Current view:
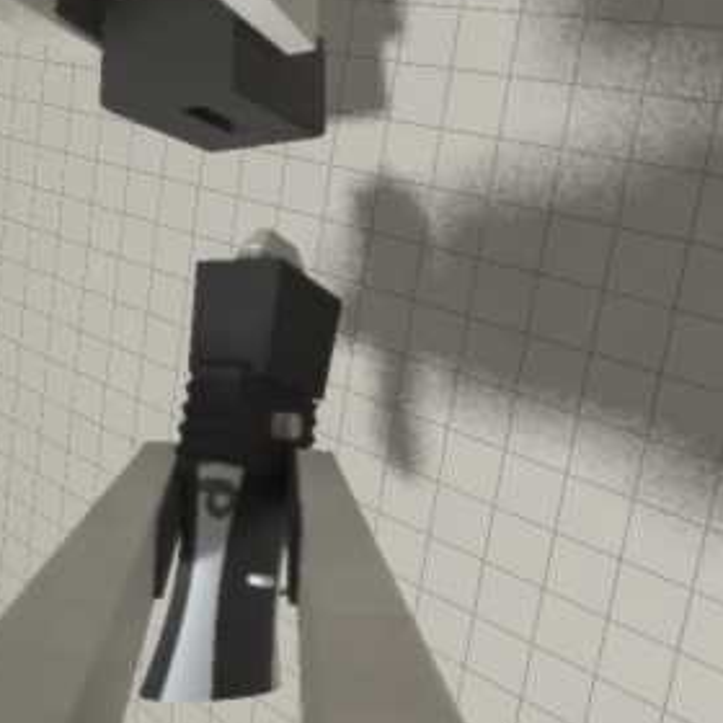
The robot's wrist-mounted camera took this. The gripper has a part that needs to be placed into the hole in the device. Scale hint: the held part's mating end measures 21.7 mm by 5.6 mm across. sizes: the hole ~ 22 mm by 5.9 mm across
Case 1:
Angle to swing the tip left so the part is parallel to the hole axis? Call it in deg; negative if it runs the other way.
8
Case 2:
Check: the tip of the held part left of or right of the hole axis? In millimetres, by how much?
Right, 13 mm
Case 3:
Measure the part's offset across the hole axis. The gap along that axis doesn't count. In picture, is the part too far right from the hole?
Yes
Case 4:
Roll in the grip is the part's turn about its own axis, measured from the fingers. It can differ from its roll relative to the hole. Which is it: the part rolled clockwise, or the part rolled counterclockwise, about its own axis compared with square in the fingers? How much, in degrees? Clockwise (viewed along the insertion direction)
Counterclockwise, 30 degrees
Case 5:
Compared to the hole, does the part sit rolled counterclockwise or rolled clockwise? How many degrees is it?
Counterclockwise, 1 degree
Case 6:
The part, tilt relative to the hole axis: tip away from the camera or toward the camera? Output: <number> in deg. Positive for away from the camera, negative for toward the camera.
11
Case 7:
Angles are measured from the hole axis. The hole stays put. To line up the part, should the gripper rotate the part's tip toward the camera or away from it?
Rotate the tip 11° toward the camera.
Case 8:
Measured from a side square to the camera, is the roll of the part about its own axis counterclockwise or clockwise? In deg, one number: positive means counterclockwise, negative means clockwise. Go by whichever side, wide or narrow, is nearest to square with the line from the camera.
31
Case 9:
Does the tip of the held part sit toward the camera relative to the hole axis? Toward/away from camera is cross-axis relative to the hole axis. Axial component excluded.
Yes
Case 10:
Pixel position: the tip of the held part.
(278, 239)
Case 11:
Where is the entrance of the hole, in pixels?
(217, 121)
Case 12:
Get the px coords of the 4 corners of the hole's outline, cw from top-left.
(177, 109), (201, 105), (254, 131), (232, 134)
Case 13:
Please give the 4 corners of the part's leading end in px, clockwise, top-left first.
(256, 228), (270, 227), (298, 249), (285, 249)
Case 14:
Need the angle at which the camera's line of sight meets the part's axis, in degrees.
70 degrees
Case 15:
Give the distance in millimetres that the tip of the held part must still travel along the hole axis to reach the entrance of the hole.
26 mm
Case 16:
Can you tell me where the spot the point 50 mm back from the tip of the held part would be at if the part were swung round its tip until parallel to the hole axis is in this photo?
(279, 493)
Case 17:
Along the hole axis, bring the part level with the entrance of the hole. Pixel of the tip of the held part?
(277, 116)
